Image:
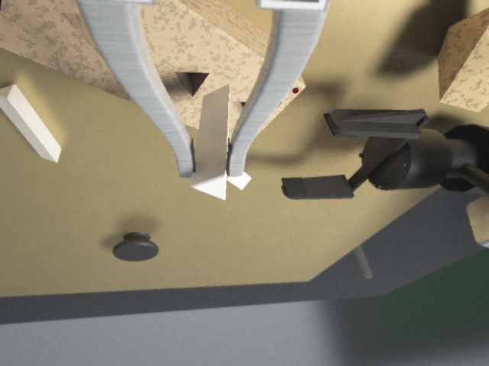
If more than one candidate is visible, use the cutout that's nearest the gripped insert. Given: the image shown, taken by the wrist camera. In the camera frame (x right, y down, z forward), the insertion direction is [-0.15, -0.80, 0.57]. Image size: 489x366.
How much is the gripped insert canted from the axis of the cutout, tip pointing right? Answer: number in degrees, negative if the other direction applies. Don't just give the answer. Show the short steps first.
Tip at (220, 95)
50 mm back along its center line: (216, 153)
If it were straight, that would be at (231, 158)
The difference has a component of 14.2 px left
At about 2.02 px/mm, that's 14.2 / 2.02 = 7.0 mm
Its tail end leans asin(7.0 / 50) = 8° that way, so its tip points right
=> 8
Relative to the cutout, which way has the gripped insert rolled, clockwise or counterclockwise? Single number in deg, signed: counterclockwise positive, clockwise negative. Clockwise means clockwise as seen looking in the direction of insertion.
34
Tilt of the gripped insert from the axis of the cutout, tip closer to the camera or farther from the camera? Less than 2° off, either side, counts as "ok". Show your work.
If it were straight, the gripped insert would be seen about 38° from end-on
It's seen about 33° from end-on
Its tail end leans 38 - 33 = 5° closer to the camera, so its tip points farther from the camera
=> farther
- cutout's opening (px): (192, 81)
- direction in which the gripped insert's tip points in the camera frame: [-0.01, -0.76, 0.65]
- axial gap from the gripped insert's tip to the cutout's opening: 19.3 mm
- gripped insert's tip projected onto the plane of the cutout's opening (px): (217, 76)
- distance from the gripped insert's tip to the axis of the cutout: 16.5 mm
